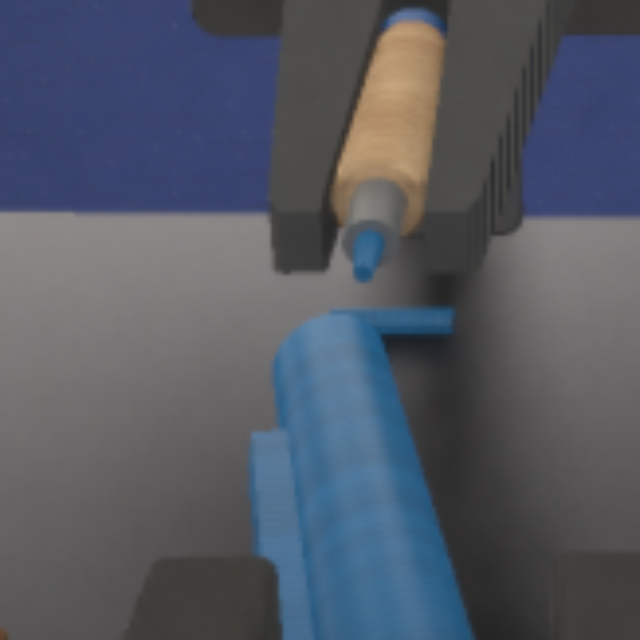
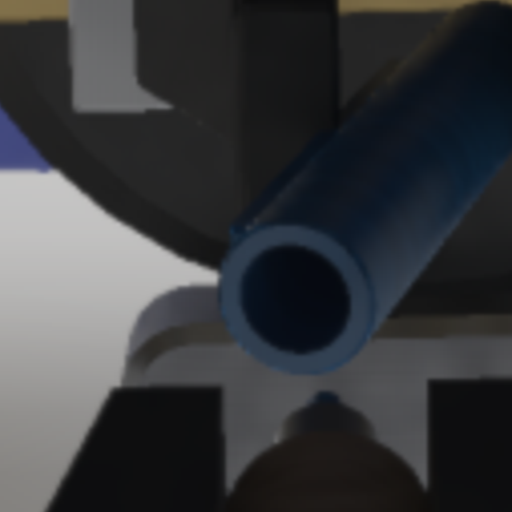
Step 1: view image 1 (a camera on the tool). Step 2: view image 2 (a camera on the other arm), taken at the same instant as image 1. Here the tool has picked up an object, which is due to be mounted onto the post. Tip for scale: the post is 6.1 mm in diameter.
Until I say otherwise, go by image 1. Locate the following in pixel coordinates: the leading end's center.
[329, 362]
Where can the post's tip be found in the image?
[363, 274]
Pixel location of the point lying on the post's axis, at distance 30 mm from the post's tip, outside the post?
[298, 562]
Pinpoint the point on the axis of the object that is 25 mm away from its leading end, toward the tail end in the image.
[380, 608]
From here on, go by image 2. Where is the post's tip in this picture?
[325, 405]
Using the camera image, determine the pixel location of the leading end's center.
[294, 299]
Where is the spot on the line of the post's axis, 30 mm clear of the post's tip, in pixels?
[319, 178]
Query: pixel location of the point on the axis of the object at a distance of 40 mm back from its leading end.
[468, 94]
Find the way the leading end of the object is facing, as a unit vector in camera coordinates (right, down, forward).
[-0.29, 0.25, -0.92]
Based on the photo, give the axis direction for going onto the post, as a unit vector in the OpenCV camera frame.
[0.00, 0.34, -0.94]
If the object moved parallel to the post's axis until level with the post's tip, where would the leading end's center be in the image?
[295, 381]
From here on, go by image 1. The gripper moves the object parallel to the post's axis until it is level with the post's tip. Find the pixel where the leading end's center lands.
[347, 287]
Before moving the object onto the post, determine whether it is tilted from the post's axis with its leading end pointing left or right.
left
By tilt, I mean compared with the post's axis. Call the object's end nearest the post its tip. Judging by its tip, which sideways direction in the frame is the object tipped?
Left
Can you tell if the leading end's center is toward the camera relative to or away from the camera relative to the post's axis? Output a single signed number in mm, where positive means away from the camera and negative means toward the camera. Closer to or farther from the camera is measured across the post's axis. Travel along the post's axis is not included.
1.8
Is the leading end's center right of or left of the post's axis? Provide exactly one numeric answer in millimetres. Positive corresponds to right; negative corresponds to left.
-1.2
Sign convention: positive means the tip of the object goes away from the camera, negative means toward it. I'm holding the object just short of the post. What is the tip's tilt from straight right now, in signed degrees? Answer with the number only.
9.3
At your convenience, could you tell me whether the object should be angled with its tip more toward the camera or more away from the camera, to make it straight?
Toward
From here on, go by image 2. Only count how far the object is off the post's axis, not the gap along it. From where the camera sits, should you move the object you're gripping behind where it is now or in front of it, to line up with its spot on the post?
Behind
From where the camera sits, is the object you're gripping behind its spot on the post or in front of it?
In front
